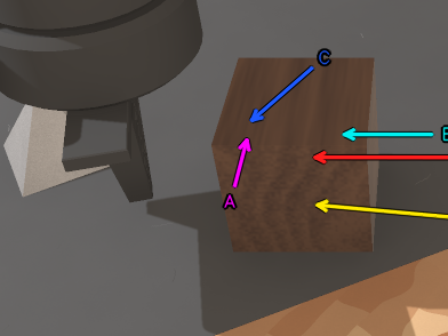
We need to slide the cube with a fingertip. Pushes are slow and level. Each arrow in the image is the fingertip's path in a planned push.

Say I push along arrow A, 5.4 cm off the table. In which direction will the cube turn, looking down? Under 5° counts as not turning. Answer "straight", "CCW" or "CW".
CW
